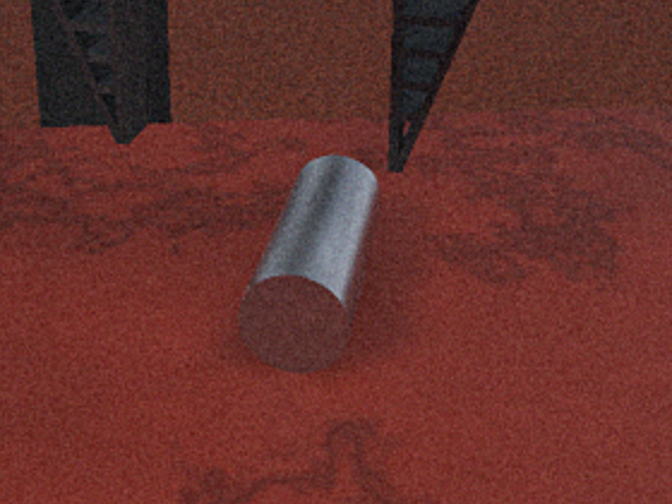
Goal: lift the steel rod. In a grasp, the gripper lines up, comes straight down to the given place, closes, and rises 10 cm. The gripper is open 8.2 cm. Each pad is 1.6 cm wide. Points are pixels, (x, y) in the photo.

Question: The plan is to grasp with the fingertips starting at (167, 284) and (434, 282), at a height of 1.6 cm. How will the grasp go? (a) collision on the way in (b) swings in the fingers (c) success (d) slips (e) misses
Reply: b
